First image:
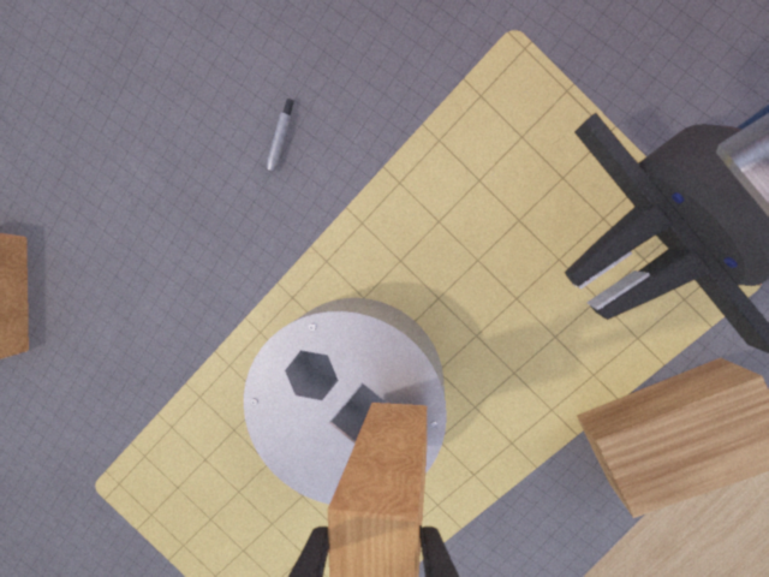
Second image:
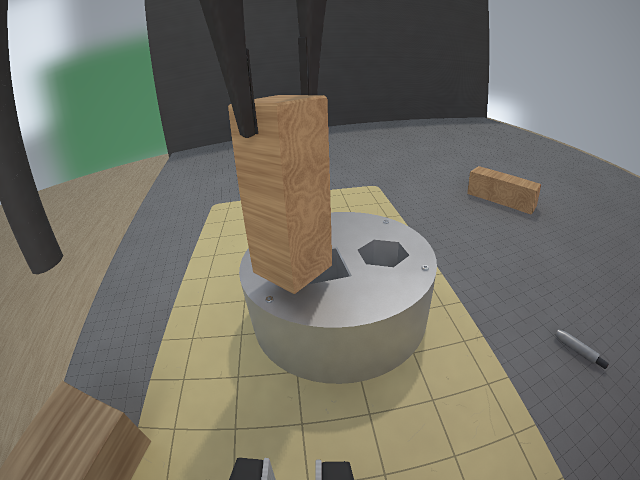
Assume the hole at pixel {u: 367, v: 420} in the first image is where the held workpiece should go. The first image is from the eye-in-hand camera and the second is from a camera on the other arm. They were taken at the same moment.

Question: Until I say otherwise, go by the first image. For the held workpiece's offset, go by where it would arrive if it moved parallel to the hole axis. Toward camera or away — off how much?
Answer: 5.1 mm toward the camera.
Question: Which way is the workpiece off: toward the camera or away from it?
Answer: Toward the camera, 5.1 mm.
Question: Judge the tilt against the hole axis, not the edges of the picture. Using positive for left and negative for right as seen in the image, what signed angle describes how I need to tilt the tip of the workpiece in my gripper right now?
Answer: 2°
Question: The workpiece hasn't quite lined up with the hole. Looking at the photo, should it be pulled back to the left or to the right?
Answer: It should be pulled back to the left.
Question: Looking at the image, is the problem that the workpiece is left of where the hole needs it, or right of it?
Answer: It's right of it.
